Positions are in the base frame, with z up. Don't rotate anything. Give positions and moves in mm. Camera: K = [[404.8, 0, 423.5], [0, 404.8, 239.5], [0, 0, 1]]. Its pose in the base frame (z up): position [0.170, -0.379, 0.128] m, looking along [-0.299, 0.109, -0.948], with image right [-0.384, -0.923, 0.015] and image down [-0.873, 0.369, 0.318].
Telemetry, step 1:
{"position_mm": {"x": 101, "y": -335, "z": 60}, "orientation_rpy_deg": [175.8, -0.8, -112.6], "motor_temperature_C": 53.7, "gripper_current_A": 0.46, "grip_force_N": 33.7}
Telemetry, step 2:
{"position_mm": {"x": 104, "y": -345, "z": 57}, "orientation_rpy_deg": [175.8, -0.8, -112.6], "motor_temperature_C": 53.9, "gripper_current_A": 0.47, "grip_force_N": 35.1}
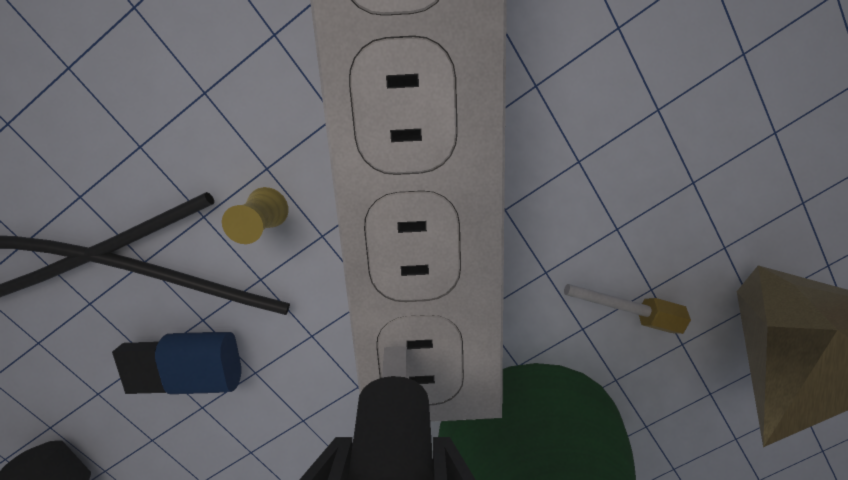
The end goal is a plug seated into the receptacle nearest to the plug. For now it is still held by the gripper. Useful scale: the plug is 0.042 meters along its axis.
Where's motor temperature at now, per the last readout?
53.9 C
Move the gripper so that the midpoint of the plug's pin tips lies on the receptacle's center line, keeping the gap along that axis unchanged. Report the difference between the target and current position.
{"x": -4, "y": -7, "z": 0}
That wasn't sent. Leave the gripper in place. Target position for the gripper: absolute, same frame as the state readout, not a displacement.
{"x": 104, "y": -345, "z": 57}
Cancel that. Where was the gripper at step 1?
{"x": 101, "y": -335, "z": 60}
